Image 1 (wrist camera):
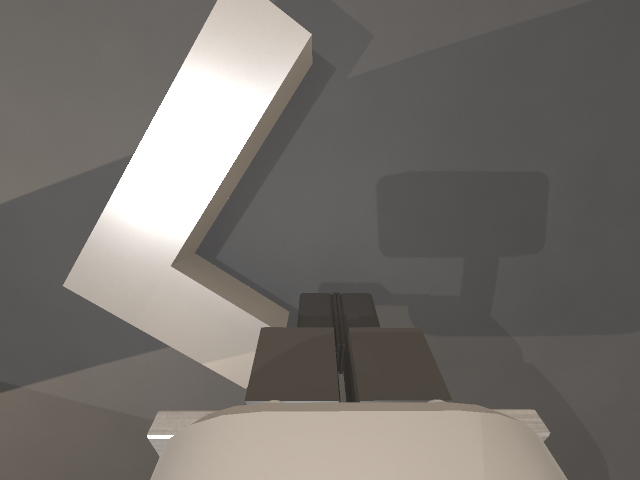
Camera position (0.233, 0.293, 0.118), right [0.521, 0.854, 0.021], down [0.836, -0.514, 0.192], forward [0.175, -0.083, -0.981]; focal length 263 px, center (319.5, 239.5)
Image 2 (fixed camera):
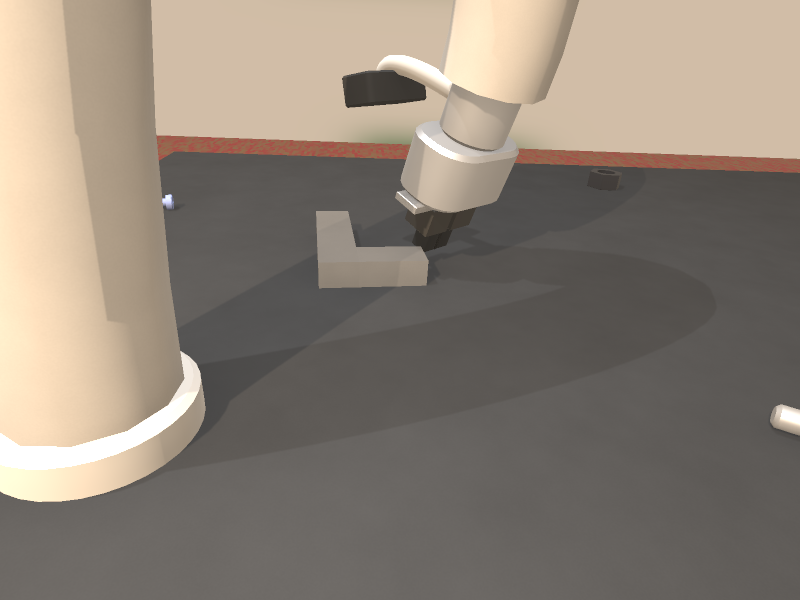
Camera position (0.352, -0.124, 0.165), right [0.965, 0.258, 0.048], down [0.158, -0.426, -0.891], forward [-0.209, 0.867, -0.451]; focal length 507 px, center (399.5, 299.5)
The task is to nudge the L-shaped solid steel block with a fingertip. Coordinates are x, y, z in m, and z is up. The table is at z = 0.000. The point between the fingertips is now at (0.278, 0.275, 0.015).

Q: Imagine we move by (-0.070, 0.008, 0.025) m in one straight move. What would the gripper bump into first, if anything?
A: Nothing

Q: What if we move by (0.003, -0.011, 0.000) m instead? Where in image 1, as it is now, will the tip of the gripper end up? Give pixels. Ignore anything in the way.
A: (317, 324)

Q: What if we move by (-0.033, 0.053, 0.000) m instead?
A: (410, 167)

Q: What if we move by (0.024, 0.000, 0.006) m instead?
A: (365, 357)

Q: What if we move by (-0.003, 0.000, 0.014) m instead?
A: (333, 316)
